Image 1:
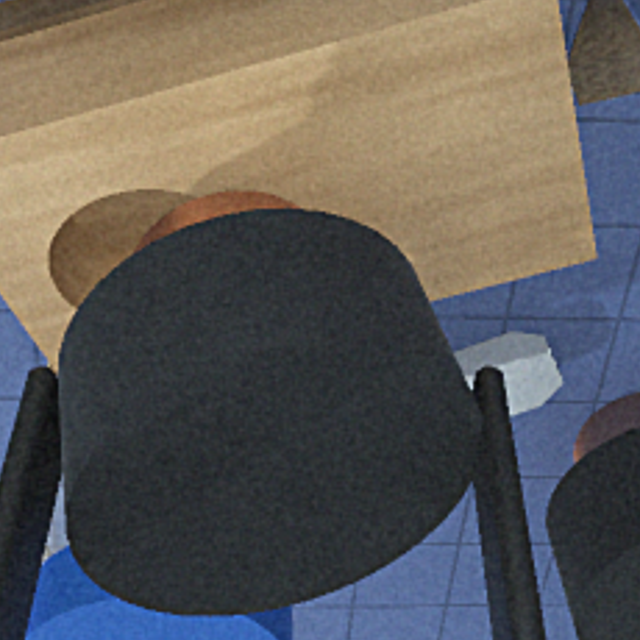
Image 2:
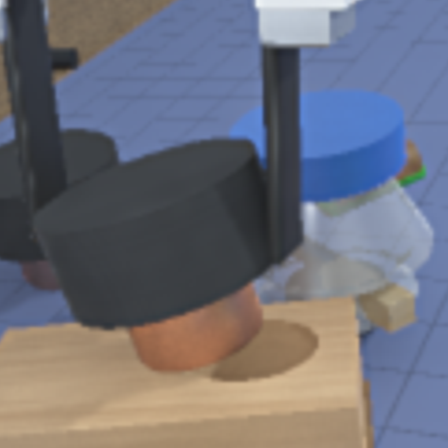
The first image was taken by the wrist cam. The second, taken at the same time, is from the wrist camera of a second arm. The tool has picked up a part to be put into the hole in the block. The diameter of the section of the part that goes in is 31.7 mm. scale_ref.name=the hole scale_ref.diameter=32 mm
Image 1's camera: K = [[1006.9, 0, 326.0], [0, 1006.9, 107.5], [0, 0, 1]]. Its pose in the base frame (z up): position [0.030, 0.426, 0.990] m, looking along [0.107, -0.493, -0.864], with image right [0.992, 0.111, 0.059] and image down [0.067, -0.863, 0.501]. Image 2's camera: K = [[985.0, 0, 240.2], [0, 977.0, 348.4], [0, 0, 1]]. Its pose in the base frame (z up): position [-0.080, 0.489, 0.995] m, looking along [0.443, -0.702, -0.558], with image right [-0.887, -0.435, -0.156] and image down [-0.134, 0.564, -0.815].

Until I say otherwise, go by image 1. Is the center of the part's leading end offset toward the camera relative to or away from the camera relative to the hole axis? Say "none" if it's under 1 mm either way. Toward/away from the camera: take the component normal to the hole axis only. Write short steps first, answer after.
Image 1: leading end at (226, 266), hole at (152, 264)
Image 2: leading end at (202, 339), hole at (251, 348)
Let g be the gap along the axis, d the offset away from image 1's camera, and s the offset to the right in image 1
s ≈ 11.6 mm
In image 1 it looks -0.1 mm out along the axis: 0.72 g + 0.69 d - 0.03 s = -0.1
In image 2 it looks -11.3 mm across the axis (right is positive): 0.49 d - 0.87 s = -11.3
Solving: g = 2.7 mm, d = -2.5 mm
Final answer: Toward
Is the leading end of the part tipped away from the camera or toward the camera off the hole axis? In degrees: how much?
Away, 3°
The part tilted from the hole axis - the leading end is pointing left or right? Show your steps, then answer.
Leading end at (226, 266)
30 mm back along its center line: (266, 420)
If it were straight, that would be at (230, 431)
The difference has a component of 35.0 px right
At about 7.57 px/mm, that's 35.0 / 7.57 = 4.6 mm
Its rear end leans asin(4.6 / 30) = 9° that way, so its leading end points left
Final answer: Left
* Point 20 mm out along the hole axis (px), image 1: (146, 367)
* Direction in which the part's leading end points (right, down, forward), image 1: [-0.25, -0.56, 0.79]
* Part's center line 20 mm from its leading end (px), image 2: (175, 266)
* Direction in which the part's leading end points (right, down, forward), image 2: [0.31, 0.86, 0.41]
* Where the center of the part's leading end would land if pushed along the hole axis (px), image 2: (204, 349)
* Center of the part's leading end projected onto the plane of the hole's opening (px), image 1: (226, 254)
